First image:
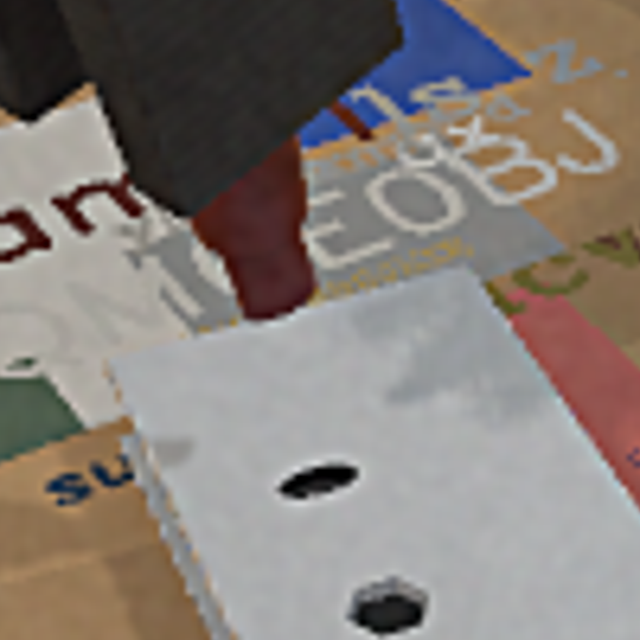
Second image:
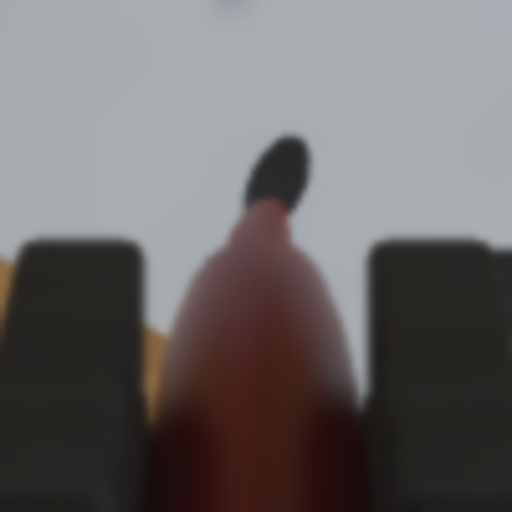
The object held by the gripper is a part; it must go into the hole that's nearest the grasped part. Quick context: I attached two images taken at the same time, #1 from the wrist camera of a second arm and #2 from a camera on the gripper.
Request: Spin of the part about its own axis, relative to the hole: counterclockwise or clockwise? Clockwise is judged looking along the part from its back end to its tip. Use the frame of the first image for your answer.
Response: Counterclockwise
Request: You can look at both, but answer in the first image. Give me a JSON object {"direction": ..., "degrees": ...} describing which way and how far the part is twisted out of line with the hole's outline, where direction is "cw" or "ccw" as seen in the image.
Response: {"direction": "ccw", "degrees": 5.1}
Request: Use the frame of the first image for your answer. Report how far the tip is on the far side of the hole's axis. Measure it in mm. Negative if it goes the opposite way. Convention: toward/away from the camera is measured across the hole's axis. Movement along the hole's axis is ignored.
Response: -0.4
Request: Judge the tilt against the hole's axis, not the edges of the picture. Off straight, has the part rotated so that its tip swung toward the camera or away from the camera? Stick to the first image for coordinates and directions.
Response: Away from the camera
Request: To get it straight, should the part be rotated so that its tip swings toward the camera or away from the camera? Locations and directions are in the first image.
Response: Toward the camera
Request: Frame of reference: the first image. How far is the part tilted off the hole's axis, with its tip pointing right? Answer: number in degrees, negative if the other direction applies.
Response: +7.5
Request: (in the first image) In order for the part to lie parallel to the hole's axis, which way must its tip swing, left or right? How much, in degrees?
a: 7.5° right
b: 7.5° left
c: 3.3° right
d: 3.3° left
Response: b
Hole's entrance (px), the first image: x=318, y=481
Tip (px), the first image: x=281, y=301
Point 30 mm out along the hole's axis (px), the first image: x=282, y=216
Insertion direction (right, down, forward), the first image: [-0.03, 0.72, 0.69]
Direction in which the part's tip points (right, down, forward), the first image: [0.06, 0.57, 0.82]
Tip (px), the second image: x=255, y=249
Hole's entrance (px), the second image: x=276, y=184
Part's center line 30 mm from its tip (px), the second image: x=255, y=466
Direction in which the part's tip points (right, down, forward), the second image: [0.00, -0.31, 0.95]
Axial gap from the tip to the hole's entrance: 21.5 mm
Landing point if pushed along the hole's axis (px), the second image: x=271, y=199
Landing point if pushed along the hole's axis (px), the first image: x=307, y=485
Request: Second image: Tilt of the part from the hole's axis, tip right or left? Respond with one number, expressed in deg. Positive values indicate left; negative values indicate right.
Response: +3.0
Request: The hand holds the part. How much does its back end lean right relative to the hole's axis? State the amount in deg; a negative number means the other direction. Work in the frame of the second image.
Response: +3.0
